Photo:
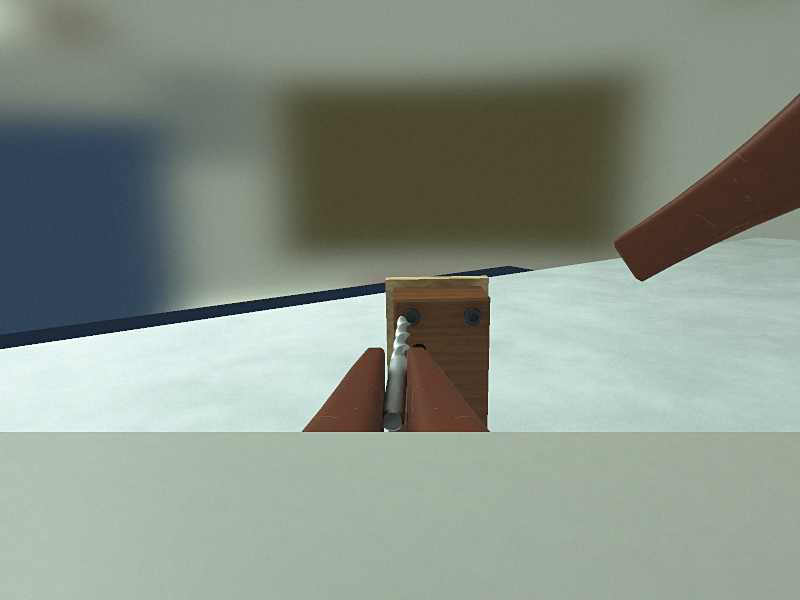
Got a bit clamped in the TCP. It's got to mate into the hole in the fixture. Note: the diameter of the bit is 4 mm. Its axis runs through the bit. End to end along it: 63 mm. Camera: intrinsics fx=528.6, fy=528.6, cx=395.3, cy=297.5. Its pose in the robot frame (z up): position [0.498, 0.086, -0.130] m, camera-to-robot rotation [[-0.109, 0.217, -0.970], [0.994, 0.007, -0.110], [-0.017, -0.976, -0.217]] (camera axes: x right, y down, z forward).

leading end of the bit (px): (404, 321)
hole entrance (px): (419, 350)
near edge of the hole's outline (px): (418, 343)
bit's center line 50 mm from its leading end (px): (395, 391)
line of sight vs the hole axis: 18 degrees
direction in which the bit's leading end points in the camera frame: [0.05, -0.22, 0.97]
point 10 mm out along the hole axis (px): (420, 360)
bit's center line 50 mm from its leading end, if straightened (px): (408, 390)
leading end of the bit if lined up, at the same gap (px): (421, 367)
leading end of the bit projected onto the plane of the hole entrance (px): (403, 308)

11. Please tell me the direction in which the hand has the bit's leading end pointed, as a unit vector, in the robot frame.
[-1.00, -0.06, 0.00]

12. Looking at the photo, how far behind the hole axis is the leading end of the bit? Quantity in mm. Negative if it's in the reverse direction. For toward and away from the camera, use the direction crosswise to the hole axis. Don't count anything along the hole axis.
-14.0

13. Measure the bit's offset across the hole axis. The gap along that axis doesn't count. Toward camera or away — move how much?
14.0 mm away from the camera.

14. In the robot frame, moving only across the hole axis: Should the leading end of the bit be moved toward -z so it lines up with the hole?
yes

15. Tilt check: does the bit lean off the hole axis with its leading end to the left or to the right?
right

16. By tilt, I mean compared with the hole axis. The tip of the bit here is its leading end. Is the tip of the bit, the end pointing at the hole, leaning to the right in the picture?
Yes

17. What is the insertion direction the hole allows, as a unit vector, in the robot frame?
[-0.99, -0.11, 0.00]

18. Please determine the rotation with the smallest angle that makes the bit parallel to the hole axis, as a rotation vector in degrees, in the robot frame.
[0, 0, 3]
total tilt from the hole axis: 3 degrees
